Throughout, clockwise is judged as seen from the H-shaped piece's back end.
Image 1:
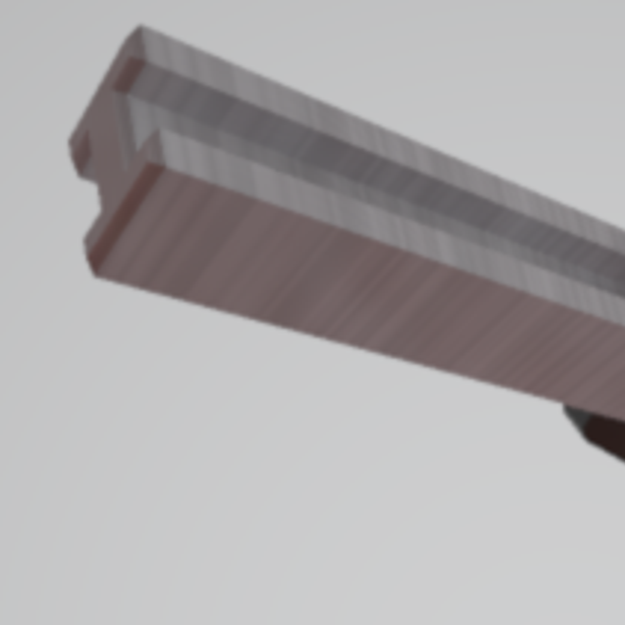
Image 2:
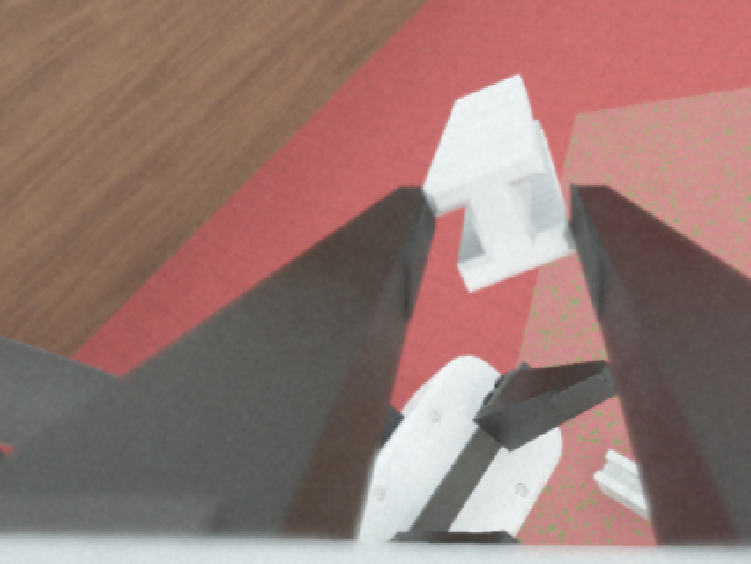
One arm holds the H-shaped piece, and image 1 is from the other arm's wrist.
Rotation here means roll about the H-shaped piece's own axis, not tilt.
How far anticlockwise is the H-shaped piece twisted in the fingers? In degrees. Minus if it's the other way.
22.2
